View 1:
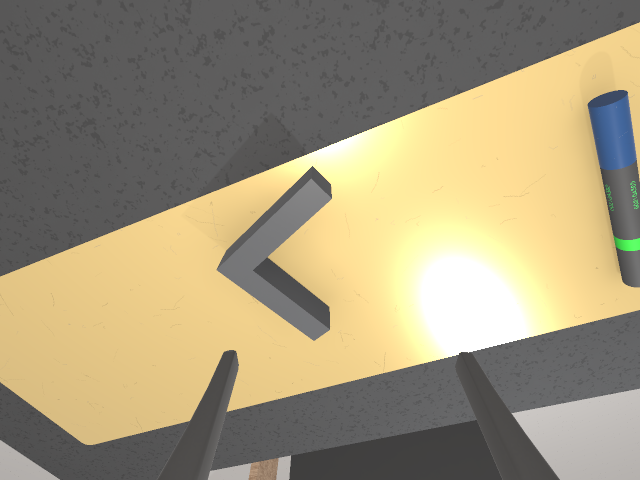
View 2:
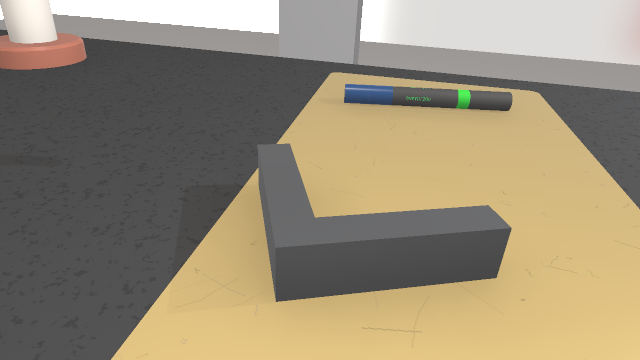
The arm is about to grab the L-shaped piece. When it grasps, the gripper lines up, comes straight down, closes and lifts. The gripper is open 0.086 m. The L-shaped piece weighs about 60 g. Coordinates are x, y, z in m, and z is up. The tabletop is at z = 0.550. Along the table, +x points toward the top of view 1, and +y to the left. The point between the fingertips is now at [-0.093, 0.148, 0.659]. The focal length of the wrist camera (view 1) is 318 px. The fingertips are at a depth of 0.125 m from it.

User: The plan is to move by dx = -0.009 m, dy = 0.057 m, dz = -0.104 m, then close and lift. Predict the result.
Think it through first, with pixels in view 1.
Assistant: Open fingertips: [192, 244] and [316, 245]
Their height above the table: 0.006 m
Way in: clear.
The fingers overlap it by 0.019 m from their tips.
Width at the pads: 0.029 m
Once gripped, the pads press on it head-on.
Weight: about 60 g
Center of mass: [279, 261], 0.023 m horizontally from the middle of where it's gripped
The pads can hold that.
Answer: It's held firmly, and lifts cleanly.

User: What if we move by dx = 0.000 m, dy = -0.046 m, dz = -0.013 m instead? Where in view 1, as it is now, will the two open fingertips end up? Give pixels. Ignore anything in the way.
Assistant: [350, 333] and [552, 335]

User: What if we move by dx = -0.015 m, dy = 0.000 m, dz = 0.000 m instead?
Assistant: [242, 383] and [449, 385]

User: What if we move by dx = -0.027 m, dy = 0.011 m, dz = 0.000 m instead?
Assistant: [221, 401] and [419, 402]

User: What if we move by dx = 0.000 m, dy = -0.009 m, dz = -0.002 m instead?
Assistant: [260, 355] and [477, 356]

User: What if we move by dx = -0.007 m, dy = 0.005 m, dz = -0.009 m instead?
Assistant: [233, 352] and [434, 354]

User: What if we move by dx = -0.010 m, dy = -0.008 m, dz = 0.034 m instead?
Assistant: [243, 467] and [515, 470]

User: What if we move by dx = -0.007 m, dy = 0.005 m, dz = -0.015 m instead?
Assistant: [236, 342] and [430, 343]

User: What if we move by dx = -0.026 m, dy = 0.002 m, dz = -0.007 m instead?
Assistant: [243, 386] and [433, 387]
